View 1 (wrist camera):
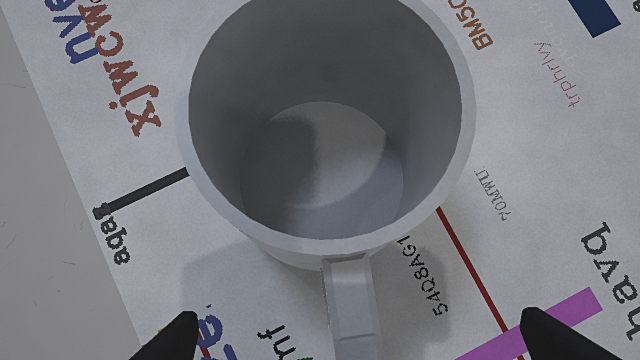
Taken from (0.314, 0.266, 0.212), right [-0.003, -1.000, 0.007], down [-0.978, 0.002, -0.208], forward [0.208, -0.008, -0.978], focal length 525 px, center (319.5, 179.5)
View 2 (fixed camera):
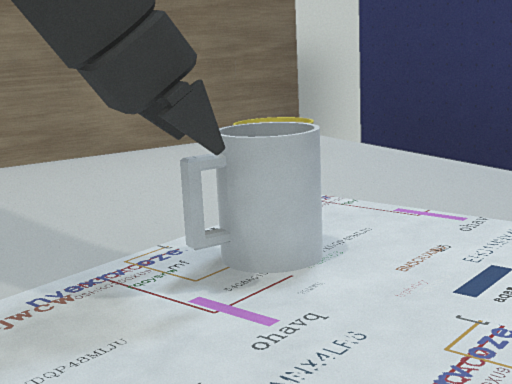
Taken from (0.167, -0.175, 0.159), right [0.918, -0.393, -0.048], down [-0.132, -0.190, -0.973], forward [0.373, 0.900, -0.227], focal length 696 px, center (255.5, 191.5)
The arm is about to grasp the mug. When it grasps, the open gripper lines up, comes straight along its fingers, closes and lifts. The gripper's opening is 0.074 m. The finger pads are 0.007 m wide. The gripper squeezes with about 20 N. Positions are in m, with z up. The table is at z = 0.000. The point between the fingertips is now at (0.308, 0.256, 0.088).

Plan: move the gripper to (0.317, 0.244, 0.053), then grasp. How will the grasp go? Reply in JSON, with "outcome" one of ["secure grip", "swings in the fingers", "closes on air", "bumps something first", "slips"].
{"outcome": "secure grip"}

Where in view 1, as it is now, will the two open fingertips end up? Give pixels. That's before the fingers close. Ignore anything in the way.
(265, 282) and (513, 279)

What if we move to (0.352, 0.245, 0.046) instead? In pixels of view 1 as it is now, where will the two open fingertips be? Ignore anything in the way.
(264, 174) and (491, 172)

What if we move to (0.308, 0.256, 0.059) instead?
(221, 316) and (482, 313)
